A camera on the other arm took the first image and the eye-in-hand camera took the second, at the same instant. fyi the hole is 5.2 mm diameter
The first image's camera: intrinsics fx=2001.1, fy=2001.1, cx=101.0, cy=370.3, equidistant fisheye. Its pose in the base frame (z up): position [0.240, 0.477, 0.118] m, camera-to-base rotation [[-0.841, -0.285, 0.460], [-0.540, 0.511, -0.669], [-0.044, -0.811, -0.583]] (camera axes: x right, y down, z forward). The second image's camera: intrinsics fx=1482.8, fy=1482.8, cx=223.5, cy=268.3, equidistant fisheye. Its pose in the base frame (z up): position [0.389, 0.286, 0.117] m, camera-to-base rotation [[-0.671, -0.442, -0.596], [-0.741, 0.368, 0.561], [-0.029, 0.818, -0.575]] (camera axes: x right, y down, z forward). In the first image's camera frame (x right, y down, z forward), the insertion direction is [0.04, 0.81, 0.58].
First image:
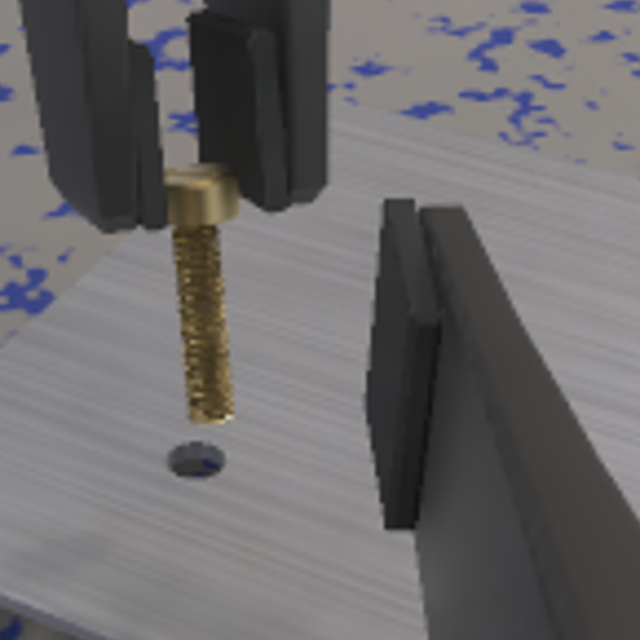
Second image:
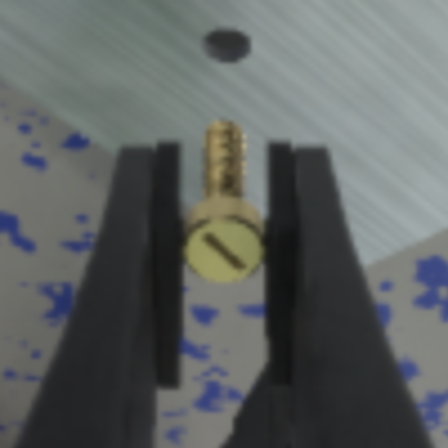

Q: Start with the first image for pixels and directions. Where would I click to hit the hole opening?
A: (196, 460)

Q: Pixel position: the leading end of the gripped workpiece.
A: (211, 417)

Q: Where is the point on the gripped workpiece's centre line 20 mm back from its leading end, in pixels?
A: (190, 177)

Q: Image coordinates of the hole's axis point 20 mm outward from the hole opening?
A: (191, 263)

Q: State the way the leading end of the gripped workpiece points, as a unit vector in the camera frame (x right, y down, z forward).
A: [0.10, 0.95, 0.29]

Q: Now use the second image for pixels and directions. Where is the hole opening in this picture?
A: (226, 45)

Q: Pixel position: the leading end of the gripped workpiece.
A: (224, 135)

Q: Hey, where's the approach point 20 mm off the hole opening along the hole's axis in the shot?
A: (220, 199)

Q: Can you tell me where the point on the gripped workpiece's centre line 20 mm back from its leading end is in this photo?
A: (224, 249)

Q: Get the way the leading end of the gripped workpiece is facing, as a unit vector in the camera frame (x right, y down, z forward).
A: [0.00, -0.59, 0.81]

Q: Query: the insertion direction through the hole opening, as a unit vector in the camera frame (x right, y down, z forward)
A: [0.03, -0.82, 0.57]

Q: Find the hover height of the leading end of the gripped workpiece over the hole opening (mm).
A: 8 mm

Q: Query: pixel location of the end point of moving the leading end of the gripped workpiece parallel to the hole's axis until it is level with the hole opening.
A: (226, 77)

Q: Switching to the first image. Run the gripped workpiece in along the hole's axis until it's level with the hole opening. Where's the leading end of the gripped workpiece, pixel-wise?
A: (212, 494)

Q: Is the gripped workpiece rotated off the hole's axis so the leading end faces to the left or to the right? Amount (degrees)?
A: Right, 4°

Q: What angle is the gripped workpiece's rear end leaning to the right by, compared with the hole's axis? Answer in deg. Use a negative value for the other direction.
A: -4

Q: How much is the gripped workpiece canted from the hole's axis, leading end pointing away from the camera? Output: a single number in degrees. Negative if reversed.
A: -18

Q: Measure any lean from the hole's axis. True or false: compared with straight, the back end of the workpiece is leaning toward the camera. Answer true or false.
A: false

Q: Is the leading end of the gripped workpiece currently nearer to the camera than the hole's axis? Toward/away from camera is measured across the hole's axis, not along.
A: Yes

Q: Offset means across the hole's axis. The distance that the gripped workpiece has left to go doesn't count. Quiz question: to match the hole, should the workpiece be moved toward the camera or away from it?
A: Away from it
